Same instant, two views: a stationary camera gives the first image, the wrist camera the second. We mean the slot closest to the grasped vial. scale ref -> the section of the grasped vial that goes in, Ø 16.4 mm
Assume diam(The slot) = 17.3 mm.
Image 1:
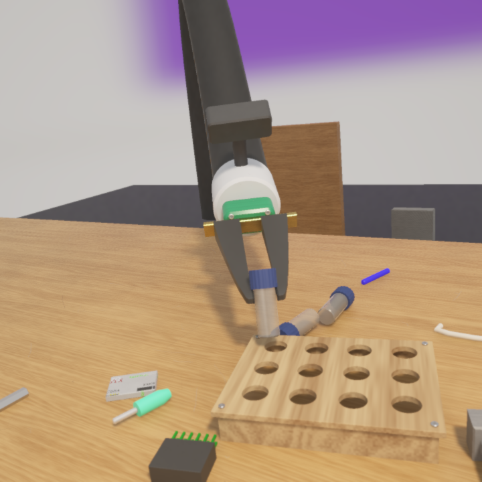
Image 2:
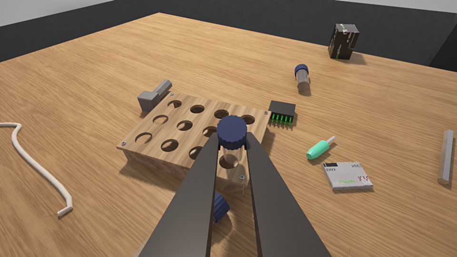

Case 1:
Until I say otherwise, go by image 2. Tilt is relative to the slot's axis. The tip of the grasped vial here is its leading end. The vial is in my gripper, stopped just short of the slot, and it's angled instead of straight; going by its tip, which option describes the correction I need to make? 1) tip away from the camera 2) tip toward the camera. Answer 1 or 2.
2

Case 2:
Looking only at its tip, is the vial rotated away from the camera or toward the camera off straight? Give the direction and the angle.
Away from the camera, 19°

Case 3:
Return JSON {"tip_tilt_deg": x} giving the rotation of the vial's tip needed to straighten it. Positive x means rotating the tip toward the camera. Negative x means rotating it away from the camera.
{"tip_tilt_deg": 19}

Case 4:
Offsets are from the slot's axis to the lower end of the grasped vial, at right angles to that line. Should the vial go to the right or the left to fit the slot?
It should go to the left.

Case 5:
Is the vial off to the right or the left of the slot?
It's off to the right.
